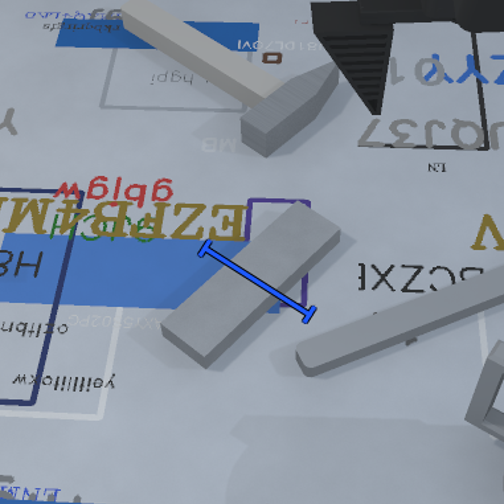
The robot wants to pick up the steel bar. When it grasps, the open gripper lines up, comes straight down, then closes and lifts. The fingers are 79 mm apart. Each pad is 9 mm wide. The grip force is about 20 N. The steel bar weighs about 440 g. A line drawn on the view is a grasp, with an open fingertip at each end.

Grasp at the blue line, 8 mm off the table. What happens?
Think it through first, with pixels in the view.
Open fingertips: [204, 248] and [309, 314]
Way in: clear.
The fingers overlap it by 5 mm from their tips.
Width at the pads: 34 mm
Once gripped, the pads press on it head-on.
Weight: about 440 g
Center of mass: [254, 280], 0 mm horizontally from the middle of where it's gripped
The pads can hold that.
Answer: It's held firmly, and lifts cleanly.
